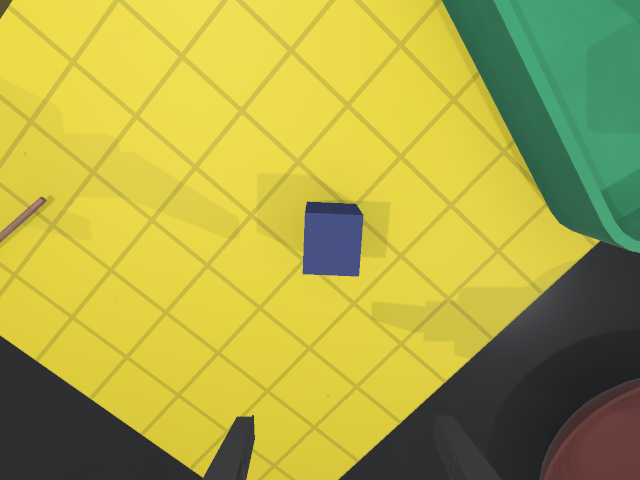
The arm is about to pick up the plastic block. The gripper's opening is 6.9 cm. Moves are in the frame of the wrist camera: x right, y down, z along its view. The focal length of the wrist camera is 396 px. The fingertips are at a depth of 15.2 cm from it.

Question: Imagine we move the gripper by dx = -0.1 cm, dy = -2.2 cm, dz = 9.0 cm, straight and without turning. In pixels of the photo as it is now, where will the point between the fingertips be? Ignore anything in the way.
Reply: [334, 321]

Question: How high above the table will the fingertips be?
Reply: 4.3 cm

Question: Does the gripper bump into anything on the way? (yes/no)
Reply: no

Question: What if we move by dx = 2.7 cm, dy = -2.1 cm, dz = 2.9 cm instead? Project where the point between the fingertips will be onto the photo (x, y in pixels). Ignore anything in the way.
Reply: [399, 351]

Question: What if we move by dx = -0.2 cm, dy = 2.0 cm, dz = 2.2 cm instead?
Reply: [336, 447]
